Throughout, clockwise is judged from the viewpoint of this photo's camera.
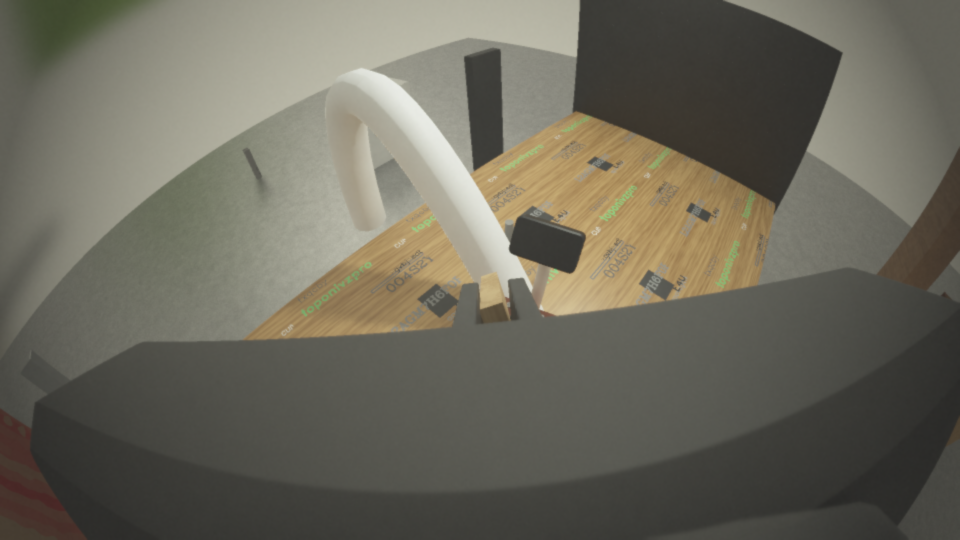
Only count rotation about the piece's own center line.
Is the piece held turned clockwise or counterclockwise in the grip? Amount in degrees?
Counterclockwise, 12.3°
